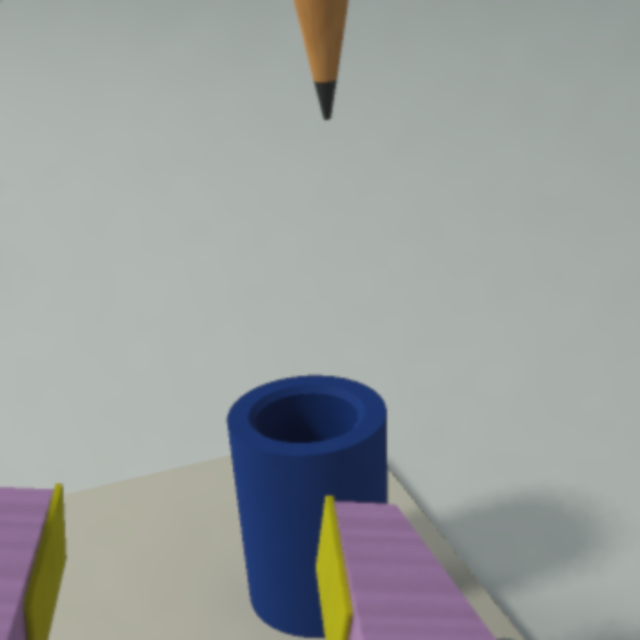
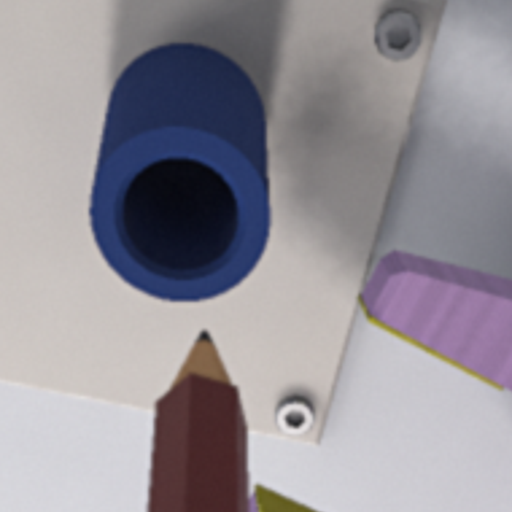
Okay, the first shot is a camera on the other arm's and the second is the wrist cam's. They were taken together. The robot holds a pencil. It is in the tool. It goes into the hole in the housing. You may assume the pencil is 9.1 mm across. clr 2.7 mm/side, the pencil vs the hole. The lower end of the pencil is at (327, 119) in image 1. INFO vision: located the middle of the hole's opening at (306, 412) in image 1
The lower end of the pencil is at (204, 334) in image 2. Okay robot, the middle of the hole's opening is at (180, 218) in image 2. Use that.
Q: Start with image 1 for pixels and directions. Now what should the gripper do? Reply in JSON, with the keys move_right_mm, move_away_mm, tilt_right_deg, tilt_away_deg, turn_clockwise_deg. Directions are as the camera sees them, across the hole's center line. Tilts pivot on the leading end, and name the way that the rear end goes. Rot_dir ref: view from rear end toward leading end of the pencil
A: {"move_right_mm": -4.8, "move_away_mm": 1.3, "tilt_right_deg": 0, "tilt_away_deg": 0, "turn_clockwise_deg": 0}
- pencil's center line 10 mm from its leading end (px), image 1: (322, 20)
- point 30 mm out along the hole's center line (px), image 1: (290, 193)
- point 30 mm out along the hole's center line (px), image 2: (173, 328)
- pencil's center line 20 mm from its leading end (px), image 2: (201, 432)
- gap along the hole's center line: 38 mm
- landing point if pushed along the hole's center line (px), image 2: (209, 190)
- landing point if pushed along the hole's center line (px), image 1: (341, 414)
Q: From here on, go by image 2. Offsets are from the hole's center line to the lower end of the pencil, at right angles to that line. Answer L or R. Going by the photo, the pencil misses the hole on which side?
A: R
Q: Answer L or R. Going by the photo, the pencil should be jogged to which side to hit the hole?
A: L
